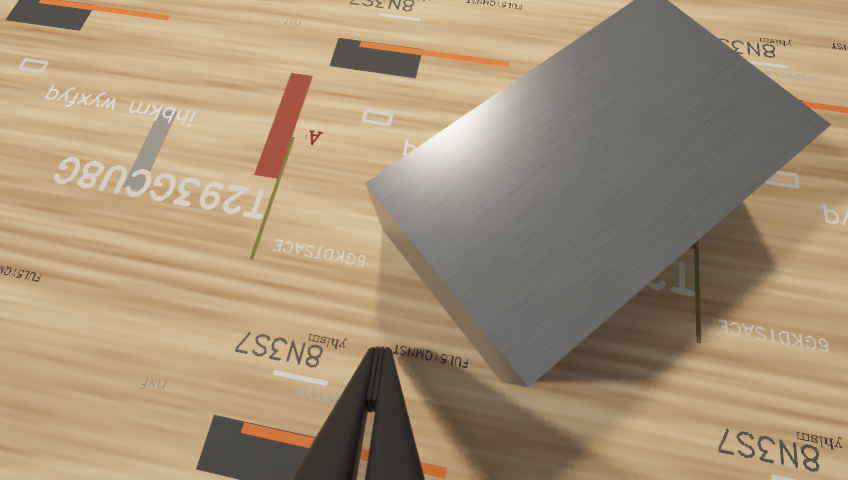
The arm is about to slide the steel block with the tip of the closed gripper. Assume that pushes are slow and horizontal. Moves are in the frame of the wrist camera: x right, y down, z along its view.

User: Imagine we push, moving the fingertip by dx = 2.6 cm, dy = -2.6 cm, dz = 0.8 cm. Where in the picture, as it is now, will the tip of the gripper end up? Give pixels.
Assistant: [462, 264]

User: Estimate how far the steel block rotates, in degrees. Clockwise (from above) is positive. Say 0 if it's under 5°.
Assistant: 0
